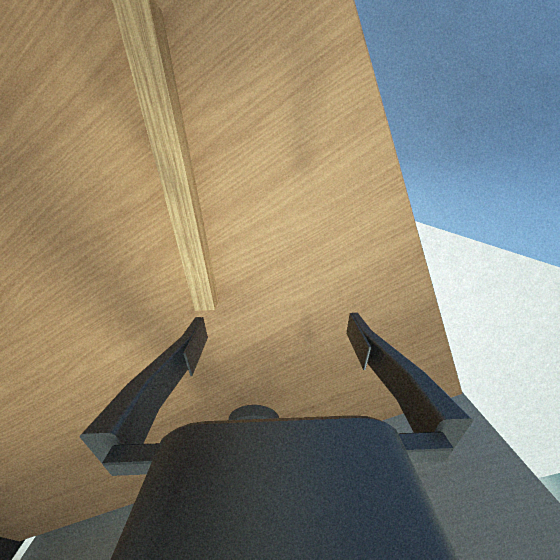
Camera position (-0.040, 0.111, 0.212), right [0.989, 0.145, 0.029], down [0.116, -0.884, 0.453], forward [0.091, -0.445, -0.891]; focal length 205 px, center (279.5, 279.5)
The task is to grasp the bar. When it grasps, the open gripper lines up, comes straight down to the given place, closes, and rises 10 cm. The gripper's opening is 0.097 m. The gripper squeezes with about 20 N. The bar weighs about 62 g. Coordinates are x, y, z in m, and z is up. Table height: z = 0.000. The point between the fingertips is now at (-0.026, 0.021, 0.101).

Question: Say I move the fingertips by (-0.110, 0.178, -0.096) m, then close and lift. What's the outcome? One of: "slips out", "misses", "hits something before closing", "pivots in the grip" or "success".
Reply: success

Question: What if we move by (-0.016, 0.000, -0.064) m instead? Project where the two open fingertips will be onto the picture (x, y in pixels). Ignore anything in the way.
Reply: (208, 281) and (310, 279)

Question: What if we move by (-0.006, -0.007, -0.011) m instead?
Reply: (202, 324) and (333, 321)

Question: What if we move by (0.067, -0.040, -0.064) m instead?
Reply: (288, 323) and (377, 320)

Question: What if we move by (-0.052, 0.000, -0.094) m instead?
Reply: (182, 264) and (273, 262)
